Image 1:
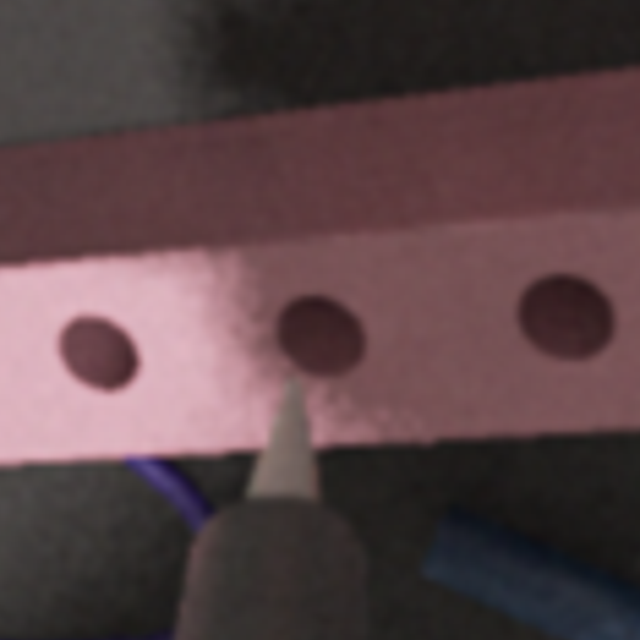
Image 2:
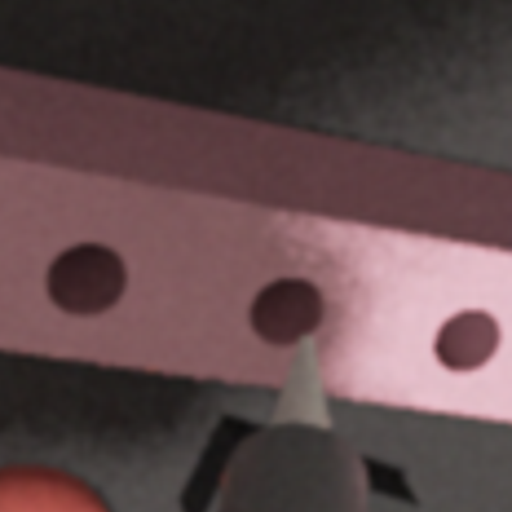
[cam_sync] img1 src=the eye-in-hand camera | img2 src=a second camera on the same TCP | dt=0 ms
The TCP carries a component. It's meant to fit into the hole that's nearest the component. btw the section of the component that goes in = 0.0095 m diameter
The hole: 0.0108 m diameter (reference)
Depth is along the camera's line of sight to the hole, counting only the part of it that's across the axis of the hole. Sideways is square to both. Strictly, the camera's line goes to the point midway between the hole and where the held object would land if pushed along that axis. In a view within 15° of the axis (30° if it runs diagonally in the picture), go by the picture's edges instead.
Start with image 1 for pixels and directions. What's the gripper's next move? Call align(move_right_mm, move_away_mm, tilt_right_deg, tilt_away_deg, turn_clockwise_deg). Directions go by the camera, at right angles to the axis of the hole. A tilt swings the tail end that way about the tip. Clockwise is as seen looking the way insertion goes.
align(-0.2, -0.5, -11, 13, 0)
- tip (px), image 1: (294, 385)
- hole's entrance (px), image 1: (320, 336)
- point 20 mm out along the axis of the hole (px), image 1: (262, 433)
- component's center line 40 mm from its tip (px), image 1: (276, 590)
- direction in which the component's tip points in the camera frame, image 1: [0.01, -0.33, 0.94]
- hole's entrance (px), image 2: (287, 312)
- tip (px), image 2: (306, 340)
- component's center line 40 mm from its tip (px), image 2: (294, 501)
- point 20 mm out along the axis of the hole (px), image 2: (325, 381)
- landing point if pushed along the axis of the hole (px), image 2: (289, 308)
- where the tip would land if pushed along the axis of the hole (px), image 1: (320, 341)
